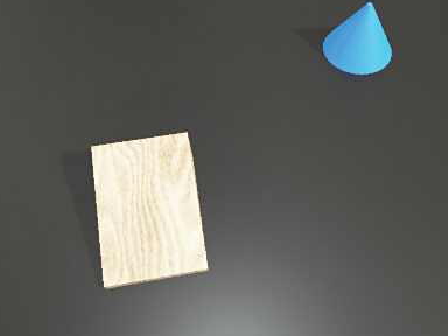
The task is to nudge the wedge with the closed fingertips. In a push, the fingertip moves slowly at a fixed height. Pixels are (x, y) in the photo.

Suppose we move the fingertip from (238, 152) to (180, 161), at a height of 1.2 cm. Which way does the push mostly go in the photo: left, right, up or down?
left

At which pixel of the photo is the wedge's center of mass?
(149, 195)

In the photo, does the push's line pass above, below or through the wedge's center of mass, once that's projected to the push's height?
Above it

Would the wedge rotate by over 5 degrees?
Yes
